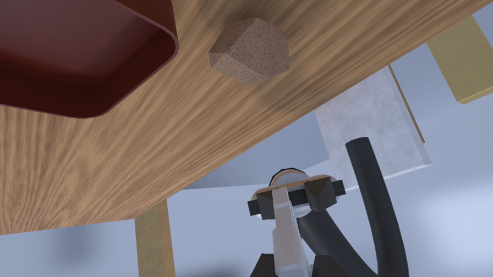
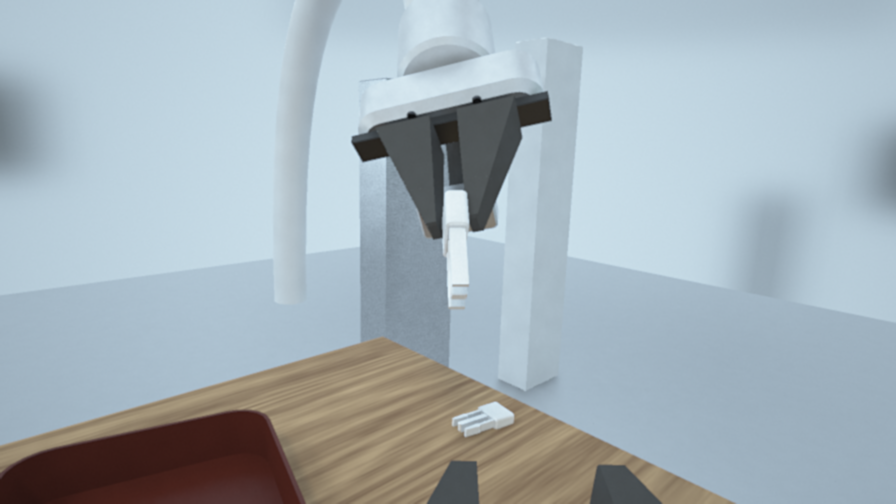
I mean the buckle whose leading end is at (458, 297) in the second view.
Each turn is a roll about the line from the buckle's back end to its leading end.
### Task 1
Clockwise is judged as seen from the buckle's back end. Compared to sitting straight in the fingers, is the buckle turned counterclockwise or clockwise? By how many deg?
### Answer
19° counterclockwise
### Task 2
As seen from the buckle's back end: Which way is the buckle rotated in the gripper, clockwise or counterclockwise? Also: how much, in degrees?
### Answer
19° counterclockwise
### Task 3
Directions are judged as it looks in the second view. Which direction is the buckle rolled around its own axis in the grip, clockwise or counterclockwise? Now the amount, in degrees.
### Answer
19° clockwise
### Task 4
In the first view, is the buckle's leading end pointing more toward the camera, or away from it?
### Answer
away
